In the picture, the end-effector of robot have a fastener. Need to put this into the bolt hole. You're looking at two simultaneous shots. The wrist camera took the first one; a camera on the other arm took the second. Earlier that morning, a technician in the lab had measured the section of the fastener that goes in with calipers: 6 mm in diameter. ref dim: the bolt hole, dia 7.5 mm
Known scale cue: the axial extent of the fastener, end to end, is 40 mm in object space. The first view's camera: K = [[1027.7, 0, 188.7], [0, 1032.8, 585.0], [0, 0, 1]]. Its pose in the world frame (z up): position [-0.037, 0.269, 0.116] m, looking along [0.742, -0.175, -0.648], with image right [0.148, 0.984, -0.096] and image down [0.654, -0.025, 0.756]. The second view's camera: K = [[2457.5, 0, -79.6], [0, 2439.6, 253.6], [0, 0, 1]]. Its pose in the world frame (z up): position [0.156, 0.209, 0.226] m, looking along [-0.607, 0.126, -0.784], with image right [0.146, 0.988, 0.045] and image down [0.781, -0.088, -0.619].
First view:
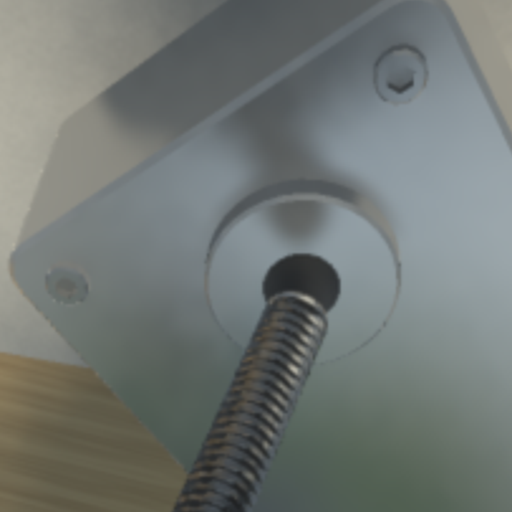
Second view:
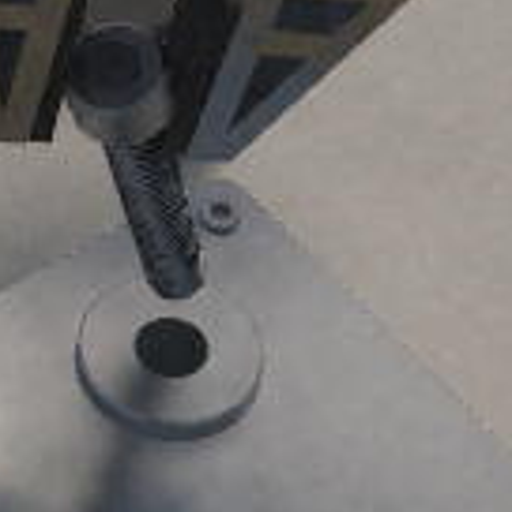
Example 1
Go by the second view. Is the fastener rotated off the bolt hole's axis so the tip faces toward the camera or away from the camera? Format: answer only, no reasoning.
Away
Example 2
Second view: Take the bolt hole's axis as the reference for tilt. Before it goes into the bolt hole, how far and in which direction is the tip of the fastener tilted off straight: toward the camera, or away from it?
14° away from the camera
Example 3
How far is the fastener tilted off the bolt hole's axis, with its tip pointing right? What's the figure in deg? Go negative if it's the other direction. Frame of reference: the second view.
12
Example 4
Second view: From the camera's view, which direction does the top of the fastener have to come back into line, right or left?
Right
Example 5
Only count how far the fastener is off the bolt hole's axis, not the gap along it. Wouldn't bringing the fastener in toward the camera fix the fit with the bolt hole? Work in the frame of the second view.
Yes
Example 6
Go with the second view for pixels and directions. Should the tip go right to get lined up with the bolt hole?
Yes
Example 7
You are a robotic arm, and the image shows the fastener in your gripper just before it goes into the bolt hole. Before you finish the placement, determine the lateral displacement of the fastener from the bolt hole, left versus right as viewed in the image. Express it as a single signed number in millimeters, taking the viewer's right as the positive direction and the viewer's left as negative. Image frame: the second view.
-1.0 mm
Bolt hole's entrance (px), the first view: (301, 288)
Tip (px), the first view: (297, 315)
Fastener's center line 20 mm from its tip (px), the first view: (220, 492)
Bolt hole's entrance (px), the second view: (171, 347)
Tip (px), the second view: (176, 274)
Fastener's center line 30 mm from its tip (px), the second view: (131, 124)
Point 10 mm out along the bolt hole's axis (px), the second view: (184, 286)
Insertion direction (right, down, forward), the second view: [-0.04, 0.62, 0.78]
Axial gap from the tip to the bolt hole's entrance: 8.3 mm
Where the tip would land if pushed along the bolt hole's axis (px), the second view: (166, 325)
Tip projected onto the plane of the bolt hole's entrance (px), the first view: (299, 262)
